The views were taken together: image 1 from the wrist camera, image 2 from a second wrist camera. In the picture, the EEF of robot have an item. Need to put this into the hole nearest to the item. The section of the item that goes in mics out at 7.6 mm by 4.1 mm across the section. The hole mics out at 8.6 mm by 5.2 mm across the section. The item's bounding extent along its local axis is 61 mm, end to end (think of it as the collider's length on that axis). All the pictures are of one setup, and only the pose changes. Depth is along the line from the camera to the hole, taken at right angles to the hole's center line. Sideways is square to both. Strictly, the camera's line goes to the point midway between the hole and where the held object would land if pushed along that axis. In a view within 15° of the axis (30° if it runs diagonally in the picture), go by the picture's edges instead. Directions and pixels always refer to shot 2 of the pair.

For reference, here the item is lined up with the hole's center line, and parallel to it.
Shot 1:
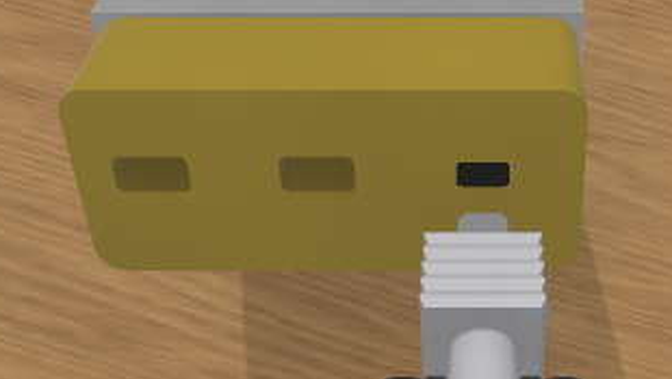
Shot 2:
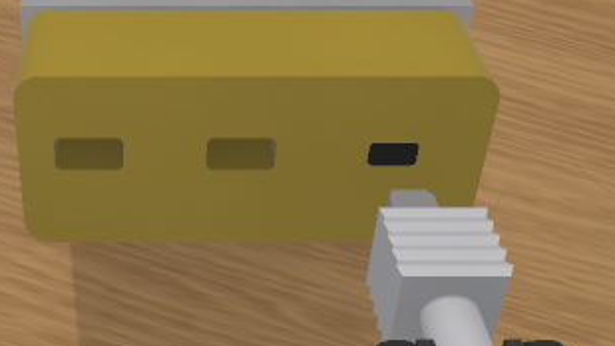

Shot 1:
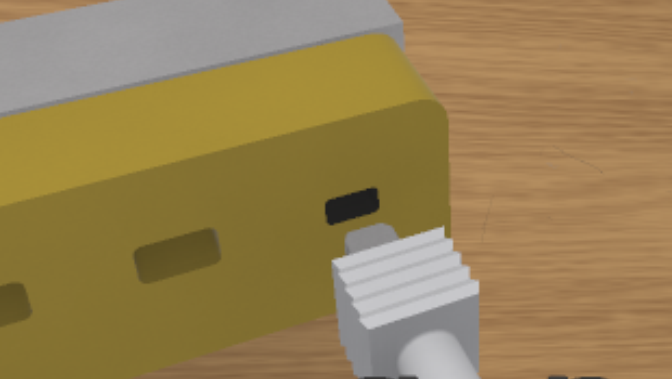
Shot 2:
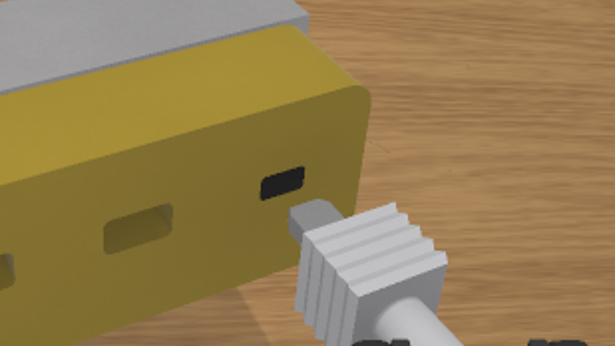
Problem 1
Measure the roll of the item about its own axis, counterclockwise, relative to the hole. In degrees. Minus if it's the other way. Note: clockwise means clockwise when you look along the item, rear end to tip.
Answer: 0

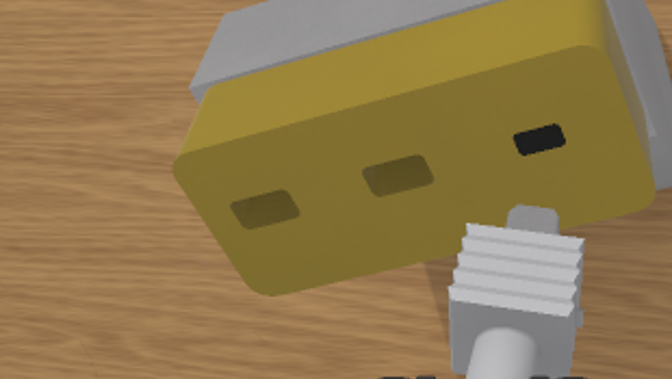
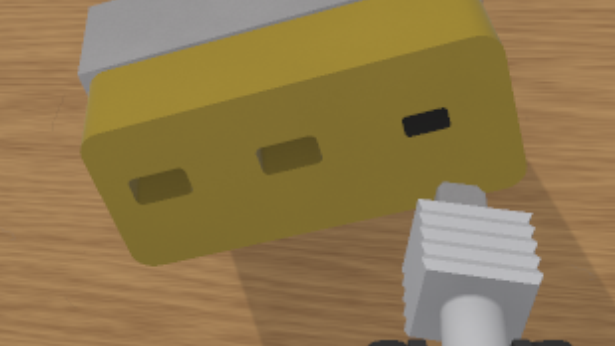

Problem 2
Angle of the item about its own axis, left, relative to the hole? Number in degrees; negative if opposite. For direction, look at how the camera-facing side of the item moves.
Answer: -20

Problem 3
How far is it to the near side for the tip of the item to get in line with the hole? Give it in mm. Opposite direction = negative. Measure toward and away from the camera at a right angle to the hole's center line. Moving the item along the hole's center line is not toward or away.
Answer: -5.6

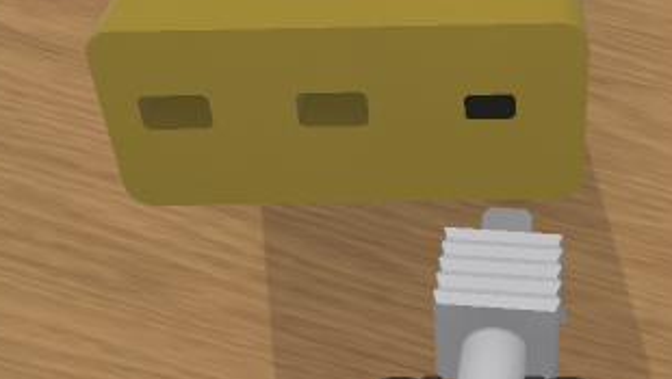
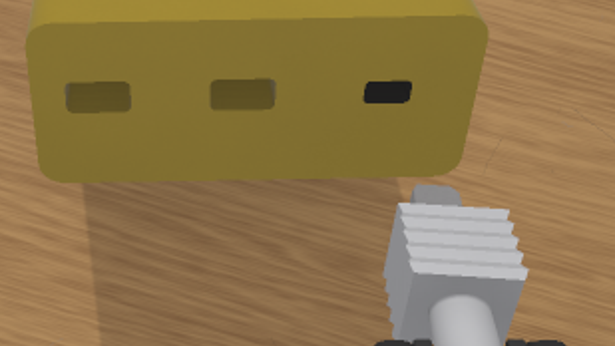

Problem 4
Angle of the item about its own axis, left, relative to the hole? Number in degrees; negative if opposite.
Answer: -1

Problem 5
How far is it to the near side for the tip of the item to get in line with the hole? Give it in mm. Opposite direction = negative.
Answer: 3.1
